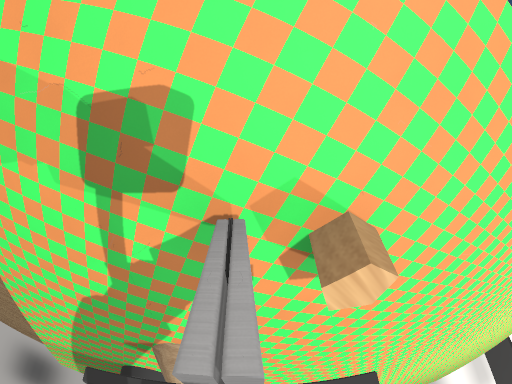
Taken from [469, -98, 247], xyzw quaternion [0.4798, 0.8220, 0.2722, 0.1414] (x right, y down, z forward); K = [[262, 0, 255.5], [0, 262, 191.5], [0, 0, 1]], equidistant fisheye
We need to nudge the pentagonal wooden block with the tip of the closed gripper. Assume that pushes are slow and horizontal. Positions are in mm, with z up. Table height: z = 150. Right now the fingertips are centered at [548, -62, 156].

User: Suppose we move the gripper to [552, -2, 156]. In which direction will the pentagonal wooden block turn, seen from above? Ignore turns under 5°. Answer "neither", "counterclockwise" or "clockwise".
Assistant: counterclockwise

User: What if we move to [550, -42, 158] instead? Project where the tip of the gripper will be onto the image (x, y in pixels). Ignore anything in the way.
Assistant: [265, 248]
